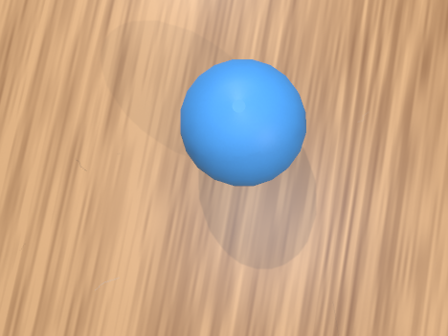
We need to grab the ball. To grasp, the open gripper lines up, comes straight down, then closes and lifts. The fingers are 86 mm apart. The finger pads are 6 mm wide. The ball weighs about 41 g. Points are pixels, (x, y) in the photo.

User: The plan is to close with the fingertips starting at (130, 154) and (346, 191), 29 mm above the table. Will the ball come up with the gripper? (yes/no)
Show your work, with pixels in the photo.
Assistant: Way in: clear.
The fingers overlap it by 14 mm from their tips.
They meet a corner or a slope.
That's too steep for friction to hold.
Answer: no
